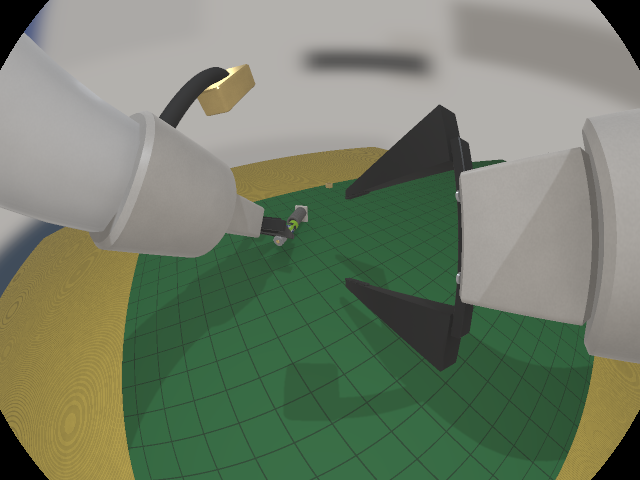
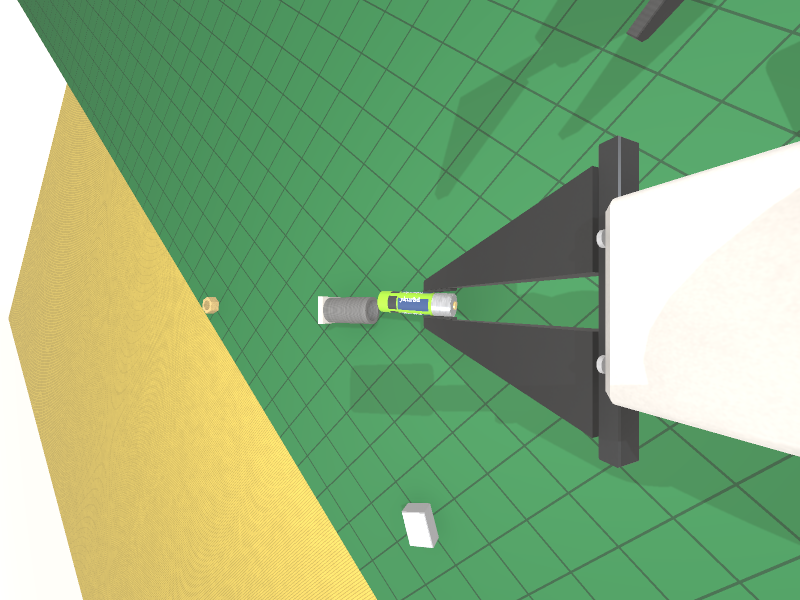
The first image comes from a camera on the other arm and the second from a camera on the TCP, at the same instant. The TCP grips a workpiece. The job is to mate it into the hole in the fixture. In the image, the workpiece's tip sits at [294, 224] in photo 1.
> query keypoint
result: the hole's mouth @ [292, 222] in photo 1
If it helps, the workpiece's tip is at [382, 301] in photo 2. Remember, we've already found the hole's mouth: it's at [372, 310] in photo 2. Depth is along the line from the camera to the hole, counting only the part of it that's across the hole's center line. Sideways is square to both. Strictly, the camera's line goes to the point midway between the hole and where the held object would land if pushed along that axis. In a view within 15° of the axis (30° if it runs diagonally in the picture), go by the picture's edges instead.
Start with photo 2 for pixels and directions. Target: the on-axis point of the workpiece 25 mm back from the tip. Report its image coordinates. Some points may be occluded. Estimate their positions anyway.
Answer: [415, 303]

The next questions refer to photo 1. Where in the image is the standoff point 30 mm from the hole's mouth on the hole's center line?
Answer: [284, 232]

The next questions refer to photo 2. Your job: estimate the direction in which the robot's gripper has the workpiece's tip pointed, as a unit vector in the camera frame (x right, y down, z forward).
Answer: [-0.86, -0.06, 0.50]

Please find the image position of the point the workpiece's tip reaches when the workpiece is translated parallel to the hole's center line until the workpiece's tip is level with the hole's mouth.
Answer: [370, 301]

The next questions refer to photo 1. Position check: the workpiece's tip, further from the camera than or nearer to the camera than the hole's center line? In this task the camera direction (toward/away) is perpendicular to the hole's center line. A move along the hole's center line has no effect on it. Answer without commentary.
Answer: nearer

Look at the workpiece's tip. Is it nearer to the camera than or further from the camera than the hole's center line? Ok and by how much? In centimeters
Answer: 0.60 cm nearer

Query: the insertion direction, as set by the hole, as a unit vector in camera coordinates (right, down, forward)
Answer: [0.27, -0.53, 0.81]

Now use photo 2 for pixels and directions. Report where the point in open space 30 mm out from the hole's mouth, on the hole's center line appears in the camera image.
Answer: [411, 310]

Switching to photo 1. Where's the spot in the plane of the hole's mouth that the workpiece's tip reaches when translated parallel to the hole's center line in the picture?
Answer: [296, 221]

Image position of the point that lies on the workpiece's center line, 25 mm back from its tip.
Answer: [286, 232]
